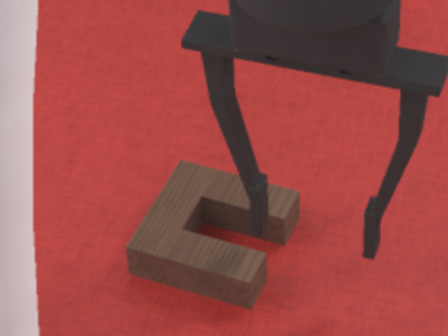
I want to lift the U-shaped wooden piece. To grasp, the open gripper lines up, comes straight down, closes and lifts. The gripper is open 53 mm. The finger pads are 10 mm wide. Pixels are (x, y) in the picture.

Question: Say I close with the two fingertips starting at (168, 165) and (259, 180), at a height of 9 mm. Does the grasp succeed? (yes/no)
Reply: no
